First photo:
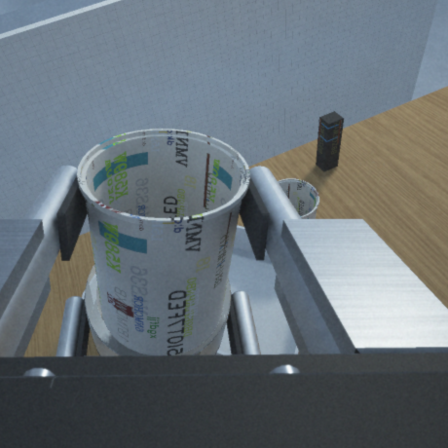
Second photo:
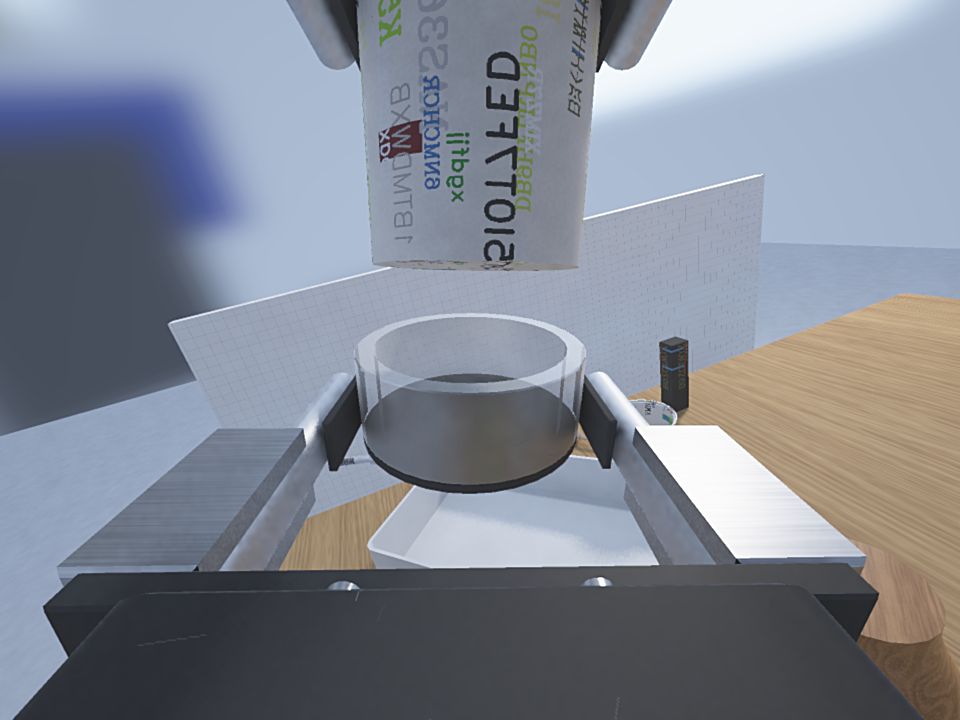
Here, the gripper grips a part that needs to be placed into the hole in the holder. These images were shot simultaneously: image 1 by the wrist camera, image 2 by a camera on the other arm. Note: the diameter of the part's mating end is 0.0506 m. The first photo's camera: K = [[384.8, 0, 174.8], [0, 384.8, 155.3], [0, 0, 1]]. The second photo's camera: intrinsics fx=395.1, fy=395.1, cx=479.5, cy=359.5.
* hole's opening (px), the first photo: [158, 287]
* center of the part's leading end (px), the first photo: [162, 299]
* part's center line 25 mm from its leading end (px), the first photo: [162, 255]
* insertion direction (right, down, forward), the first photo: [-0.03, 0.75, 0.66]
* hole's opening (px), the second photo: [470, 342]
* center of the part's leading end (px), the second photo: [476, 266]
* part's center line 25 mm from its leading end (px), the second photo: [477, 160]
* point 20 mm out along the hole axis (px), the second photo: [470, 281]
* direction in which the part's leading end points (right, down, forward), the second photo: [-0.01, 0.98, 0.18]
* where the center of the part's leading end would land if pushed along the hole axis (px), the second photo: [475, 368]
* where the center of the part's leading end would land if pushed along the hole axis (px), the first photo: [162, 329]
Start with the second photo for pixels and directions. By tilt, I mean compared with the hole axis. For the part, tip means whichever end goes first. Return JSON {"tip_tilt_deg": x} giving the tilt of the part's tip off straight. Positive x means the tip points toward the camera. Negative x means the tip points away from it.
{"tip_tilt_deg": 11}
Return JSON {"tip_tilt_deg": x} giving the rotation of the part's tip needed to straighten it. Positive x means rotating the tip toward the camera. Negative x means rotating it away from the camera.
{"tip_tilt_deg": -11}
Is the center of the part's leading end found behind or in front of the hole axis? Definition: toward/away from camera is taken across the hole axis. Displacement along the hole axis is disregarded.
in front
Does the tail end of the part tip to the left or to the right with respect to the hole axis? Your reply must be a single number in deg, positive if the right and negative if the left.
+1
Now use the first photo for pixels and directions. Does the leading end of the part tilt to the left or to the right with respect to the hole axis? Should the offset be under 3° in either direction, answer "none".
none
